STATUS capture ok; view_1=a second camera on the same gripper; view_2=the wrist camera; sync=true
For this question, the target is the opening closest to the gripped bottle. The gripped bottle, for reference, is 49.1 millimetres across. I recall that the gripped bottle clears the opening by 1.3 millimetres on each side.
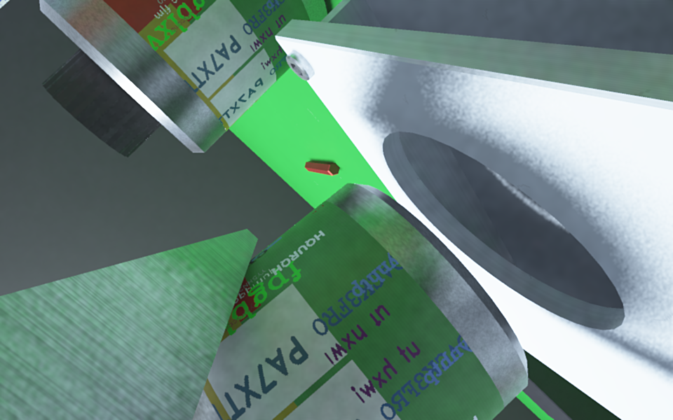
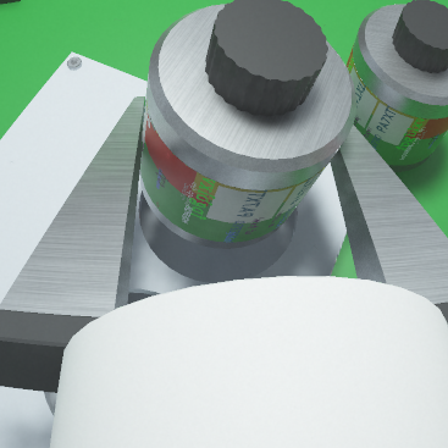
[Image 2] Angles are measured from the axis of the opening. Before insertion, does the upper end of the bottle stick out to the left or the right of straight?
right
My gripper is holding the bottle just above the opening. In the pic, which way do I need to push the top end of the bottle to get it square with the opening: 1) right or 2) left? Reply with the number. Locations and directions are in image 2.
2
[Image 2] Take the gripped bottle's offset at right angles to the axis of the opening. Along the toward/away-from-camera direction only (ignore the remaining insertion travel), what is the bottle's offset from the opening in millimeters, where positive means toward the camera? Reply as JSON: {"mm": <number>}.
{"mm": -4.9}
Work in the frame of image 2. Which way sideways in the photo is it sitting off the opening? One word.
left
